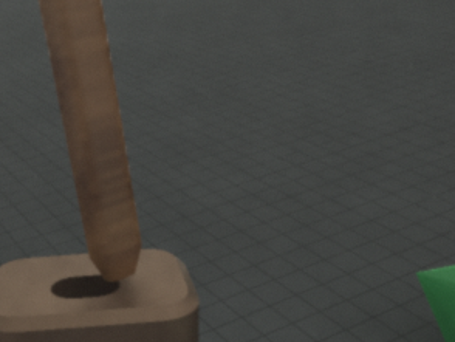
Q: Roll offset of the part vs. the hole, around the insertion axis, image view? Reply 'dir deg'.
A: ccw 28
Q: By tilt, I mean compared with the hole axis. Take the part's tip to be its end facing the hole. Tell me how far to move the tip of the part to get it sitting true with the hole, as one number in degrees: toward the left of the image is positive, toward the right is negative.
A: 7°
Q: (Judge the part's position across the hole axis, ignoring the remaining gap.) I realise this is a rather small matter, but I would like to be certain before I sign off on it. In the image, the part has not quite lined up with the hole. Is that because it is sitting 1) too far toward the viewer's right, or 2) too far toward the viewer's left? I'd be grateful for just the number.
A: 1
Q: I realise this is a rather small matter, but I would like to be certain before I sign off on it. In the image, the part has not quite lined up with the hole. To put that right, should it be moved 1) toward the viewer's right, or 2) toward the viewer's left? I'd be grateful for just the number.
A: 2
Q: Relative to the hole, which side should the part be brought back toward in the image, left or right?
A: Left
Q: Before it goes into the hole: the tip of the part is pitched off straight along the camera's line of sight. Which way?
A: Toward the lens
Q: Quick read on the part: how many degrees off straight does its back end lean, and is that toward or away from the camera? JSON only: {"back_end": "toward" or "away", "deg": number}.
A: {"back_end": "away", "deg": 2}
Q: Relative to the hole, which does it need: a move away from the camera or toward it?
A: toward
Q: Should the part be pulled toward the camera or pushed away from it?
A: pulled
